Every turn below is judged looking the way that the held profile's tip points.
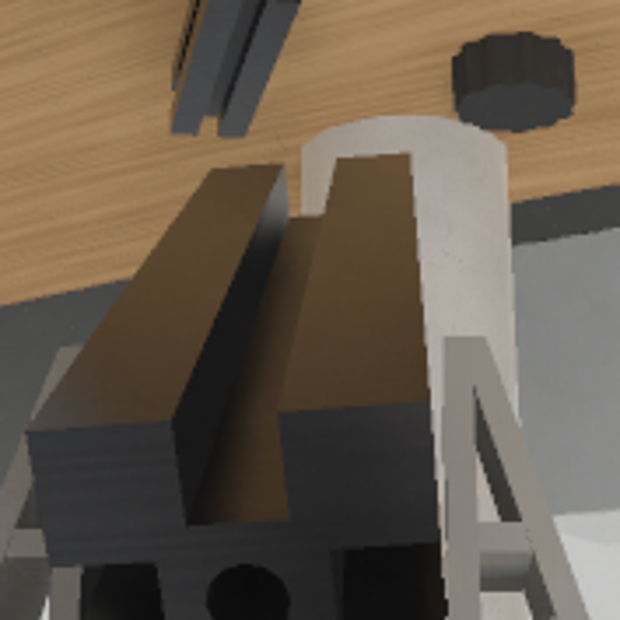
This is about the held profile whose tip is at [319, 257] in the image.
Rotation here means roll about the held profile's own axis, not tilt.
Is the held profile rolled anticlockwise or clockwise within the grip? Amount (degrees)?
3° anticlockwise
